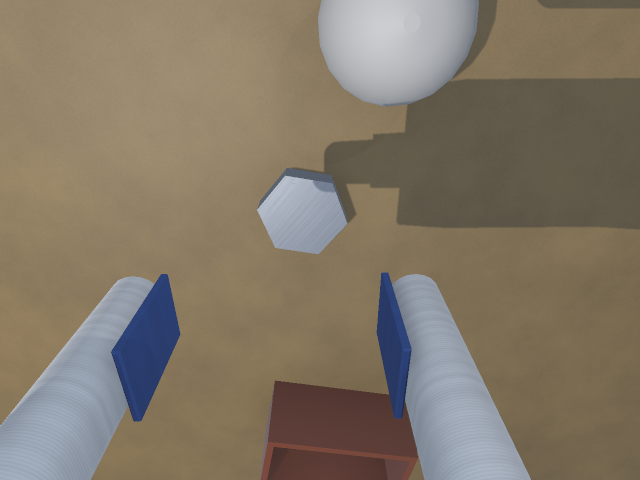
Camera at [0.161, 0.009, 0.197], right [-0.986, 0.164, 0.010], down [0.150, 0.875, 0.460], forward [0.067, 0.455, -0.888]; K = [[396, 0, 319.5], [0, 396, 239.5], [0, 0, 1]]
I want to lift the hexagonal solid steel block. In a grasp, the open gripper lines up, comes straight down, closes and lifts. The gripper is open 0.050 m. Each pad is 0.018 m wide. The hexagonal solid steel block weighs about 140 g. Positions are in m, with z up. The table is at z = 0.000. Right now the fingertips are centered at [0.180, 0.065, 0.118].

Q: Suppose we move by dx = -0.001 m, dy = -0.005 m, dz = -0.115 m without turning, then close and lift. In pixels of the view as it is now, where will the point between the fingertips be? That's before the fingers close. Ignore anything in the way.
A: [297, 156]

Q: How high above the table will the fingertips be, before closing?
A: 0.003 m

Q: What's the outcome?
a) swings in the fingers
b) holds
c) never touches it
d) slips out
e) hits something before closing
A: d

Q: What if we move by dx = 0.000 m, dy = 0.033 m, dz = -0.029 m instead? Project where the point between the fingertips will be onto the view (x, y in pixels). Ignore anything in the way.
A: [304, 329]

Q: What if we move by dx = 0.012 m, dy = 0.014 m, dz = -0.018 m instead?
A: [253, 311]

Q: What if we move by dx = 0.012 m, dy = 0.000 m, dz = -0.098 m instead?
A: [269, 181]

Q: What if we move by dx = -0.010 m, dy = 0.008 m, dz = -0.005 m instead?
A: [322, 311]

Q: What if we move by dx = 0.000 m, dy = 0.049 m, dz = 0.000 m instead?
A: [311, 434]
